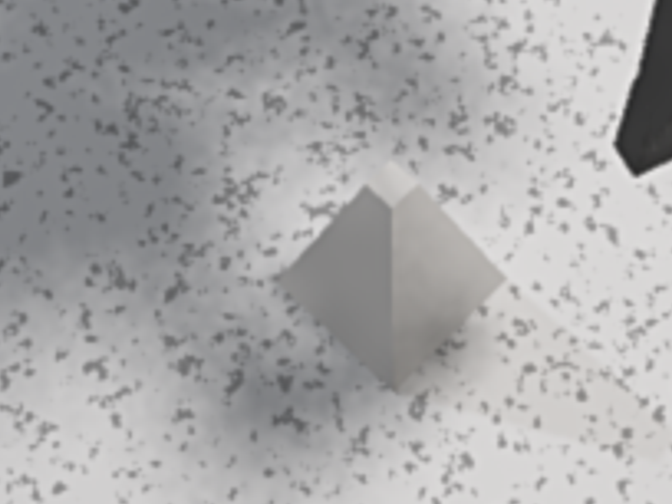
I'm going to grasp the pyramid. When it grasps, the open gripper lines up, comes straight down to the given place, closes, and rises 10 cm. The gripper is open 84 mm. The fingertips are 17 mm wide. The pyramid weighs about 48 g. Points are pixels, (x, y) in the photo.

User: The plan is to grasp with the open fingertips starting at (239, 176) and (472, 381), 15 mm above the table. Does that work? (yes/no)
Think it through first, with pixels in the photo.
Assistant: Way in: clear.
The fingers overlap it by 50 mm from their tips.
Width at the pads: 36 mm
Once gripped, the pads press on it about 15° from head-on.
Weight: about 48 g
Center of mass: (391, 253), 10 mm horizontally from the middle of where it's gripped
The pads can hold that.
Answer: yes
